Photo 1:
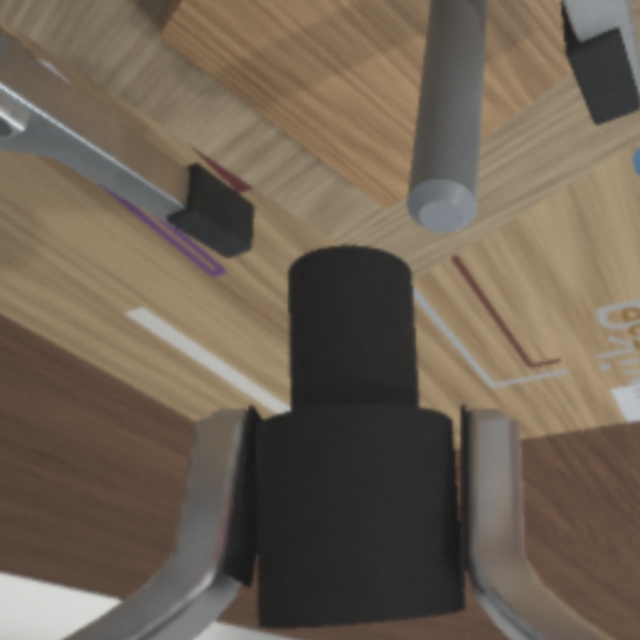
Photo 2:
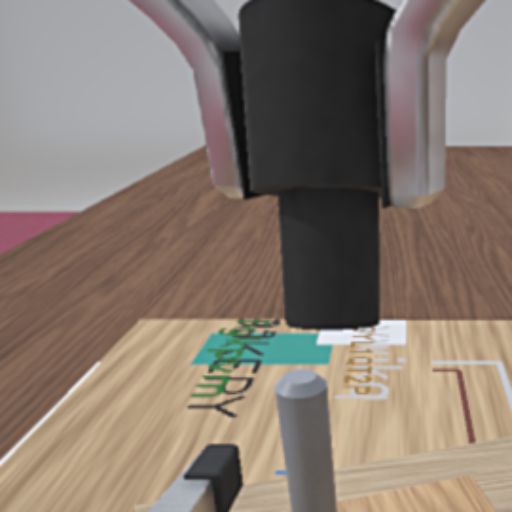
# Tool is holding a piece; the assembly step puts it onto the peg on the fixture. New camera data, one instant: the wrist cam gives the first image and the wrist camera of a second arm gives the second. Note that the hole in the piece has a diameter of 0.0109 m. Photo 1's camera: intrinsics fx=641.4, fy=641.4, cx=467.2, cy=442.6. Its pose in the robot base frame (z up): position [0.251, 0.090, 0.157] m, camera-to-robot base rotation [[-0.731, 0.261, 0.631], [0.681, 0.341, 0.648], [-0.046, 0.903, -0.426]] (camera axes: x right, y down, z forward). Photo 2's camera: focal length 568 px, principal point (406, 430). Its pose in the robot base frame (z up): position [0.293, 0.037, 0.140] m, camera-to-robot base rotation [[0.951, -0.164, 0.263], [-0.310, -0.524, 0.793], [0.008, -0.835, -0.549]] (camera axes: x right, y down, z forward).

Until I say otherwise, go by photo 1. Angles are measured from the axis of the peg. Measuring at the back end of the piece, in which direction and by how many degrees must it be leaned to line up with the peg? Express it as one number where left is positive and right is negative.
+9°
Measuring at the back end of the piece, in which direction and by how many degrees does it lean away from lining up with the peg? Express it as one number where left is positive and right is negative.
-9°
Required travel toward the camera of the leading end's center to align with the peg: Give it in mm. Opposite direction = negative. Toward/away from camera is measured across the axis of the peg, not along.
-2
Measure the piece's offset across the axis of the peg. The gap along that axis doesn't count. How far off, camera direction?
2 mm too close to the camera.
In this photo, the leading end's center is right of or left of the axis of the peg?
left
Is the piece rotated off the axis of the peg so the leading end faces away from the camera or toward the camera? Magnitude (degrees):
toward, 13 degrees
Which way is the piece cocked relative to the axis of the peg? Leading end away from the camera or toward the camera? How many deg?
toward, 13 degrees
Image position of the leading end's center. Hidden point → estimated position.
(351, 274)
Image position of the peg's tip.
(440, 217)
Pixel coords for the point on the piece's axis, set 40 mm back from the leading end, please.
(363, 586)
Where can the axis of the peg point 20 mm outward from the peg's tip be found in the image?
(431, 331)
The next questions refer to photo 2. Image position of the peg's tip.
(299, 376)
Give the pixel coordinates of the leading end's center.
(333, 324)
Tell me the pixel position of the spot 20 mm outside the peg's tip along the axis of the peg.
(289, 274)
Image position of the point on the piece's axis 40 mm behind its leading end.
(324, 51)
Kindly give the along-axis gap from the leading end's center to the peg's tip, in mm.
14 mm
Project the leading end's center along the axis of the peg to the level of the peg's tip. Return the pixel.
(338, 396)
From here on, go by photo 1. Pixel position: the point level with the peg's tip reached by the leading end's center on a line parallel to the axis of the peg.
(363, 195)
